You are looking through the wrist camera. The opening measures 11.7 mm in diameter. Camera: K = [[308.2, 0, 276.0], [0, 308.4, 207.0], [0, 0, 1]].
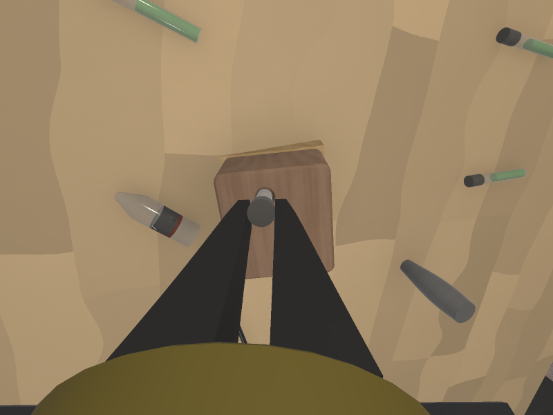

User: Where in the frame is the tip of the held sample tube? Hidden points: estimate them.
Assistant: (264, 196)
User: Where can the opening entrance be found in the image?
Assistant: (265, 197)
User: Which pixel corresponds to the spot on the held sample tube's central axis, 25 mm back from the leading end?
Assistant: (263, 201)
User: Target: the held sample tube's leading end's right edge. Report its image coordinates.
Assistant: (271, 197)
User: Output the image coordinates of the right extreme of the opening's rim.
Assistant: (274, 198)
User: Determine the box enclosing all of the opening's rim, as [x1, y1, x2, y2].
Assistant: [255, 188, 274, 206]
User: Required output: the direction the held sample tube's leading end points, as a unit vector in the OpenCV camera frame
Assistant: [-0.02, -0.14, 0.99]
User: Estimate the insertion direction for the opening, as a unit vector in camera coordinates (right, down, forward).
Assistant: [0.01, -0.40, 0.92]
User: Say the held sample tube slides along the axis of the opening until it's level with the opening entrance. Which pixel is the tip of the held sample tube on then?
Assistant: (265, 193)
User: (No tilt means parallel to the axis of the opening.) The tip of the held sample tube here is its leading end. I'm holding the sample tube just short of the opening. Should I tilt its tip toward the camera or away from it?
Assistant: Toward the camera.
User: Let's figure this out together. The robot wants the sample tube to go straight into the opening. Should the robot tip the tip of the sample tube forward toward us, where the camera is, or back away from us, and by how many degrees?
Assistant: Forward toward us, 16 degrees.
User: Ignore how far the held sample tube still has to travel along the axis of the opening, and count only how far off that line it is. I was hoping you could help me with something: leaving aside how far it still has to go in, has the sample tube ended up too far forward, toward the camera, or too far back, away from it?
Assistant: forward
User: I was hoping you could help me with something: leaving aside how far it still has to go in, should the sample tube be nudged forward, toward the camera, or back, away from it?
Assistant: back
